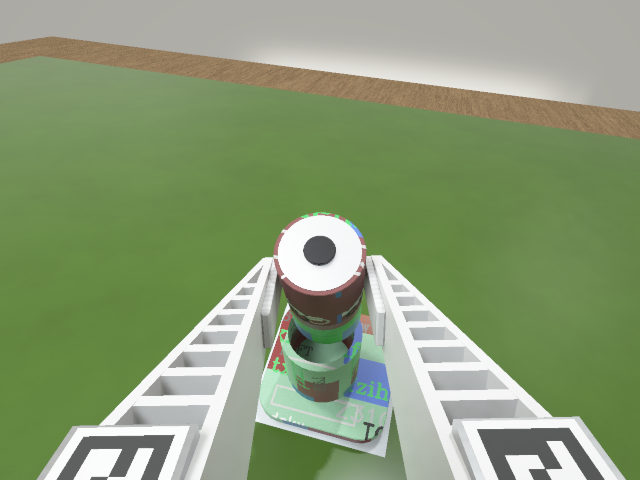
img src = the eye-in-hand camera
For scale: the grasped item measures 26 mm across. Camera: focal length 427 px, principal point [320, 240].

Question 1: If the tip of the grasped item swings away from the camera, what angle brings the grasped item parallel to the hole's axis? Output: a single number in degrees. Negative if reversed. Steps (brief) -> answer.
Tip at [326, 310]
50 mm back along its center line: [319, 251]
If it were straight, that would be at [325, 226]
The difference has a component of 23.5 px nearer to the camera
At about 2.77 px/mm, that's 23.5 / 2.77 = 8.5 mm
Its tail end leans asin(8.5 / 50) = 10° that way, so its tip points further from the camera
Answer: -10
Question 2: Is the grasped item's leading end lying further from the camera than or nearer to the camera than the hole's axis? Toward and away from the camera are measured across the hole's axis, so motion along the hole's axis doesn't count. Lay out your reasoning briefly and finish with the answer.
Tip at [326, 310], hole at [321, 331]
Gap along the axis ≈ 12.4 mm
Pushed straight in, it lands at [327, 325]
Its miss has a component of 5.8 px further from the camera
Scale that way ≈ 2.28 px/mm
Offset = 5.8 / 2.28 = 2.5 mm
Answer: Further
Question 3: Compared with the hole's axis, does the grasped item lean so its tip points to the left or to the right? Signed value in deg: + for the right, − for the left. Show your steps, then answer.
Tip at [326, 310]
50 mm back along its center line: [319, 251]
If it were straight, that would be at [325, 226]
The difference has a component of 6.7 px to the left
At about 3.53 px/mm, that's 6.7 / 3.53 = 1.9 mm
Its tail end leans asin(1.9 / 50) = 2° that way, so its tip points to the right
Answer: 2
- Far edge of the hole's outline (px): [320, 301]
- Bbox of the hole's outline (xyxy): [287, 302, 354, 363]
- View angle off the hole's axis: 26°
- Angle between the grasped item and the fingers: 51°
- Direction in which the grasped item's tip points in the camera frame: [0.05, 0.47, 0.88]
